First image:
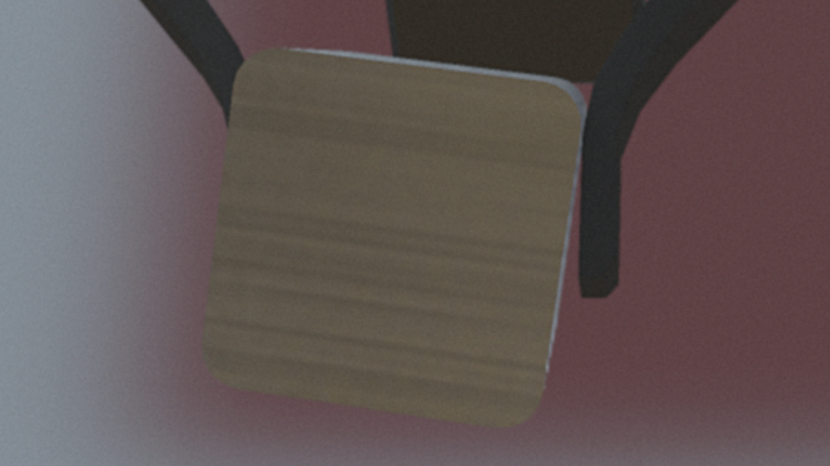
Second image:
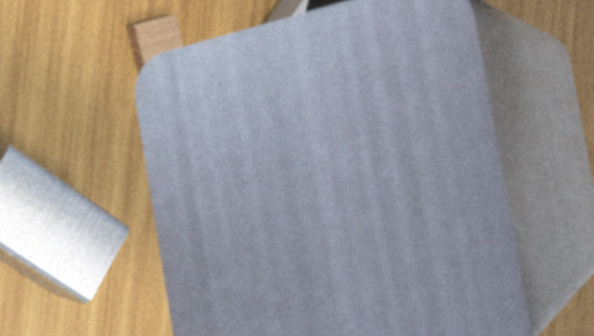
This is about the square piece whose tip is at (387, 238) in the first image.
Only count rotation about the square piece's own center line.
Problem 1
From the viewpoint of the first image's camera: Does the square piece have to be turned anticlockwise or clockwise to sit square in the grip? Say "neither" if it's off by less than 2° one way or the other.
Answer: anticlockwise
